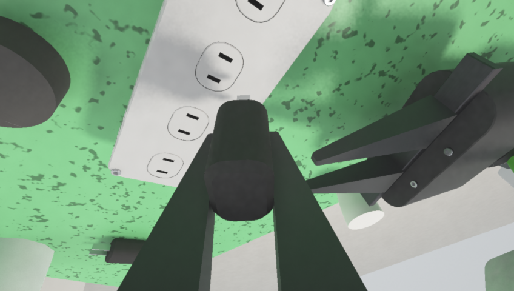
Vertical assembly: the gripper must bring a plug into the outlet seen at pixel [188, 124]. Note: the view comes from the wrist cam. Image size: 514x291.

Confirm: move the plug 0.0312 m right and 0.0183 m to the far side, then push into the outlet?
Not yet. That move goes the wrong way. Swing the plug's back end 10° right and 6° to the far side, pivoting on its tip. Twist it 35° clockwise, as seen from its back end. Shift the plug 0.0312 m left and 0.0183 m to the far side. Then guide it straight in.

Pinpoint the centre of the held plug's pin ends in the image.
(244, 107)

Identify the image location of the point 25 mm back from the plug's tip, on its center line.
(243, 136)

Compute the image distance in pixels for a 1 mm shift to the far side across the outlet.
1.4

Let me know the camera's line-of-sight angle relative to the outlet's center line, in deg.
39

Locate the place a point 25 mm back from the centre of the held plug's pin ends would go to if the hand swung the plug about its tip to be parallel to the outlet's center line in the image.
(253, 140)

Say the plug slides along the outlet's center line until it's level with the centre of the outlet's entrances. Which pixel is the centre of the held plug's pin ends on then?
(240, 93)
